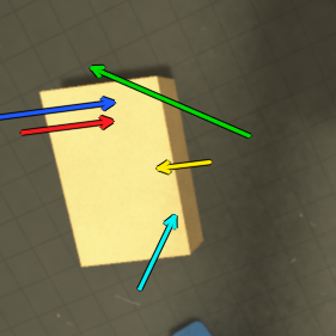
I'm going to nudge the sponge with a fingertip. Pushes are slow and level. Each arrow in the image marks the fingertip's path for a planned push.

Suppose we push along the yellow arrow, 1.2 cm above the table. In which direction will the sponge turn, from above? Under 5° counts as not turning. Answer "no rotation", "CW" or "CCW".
no rotation
